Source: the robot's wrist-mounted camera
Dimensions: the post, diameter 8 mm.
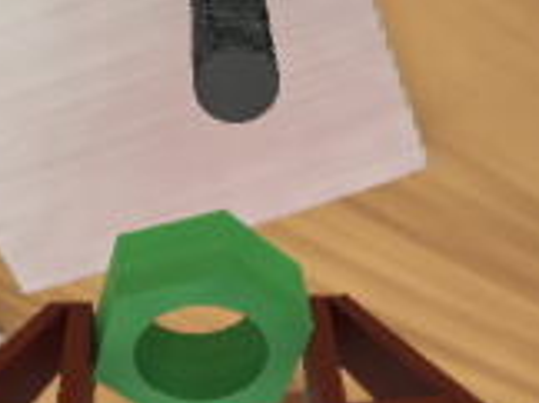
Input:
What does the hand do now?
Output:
Shift the gripped object 4 mm to the right and 1 mm nearer to the camera. Then push it straight on.
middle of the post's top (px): (237, 88)
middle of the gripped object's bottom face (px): (197, 288)
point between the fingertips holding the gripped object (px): (198, 326)
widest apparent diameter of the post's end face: 85 px
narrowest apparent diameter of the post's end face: 74 px
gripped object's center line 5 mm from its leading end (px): (199, 336)
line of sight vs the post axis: 29°
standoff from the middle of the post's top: 26 mm
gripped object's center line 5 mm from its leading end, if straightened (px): (198, 335)
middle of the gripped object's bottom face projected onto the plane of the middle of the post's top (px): (191, 103)
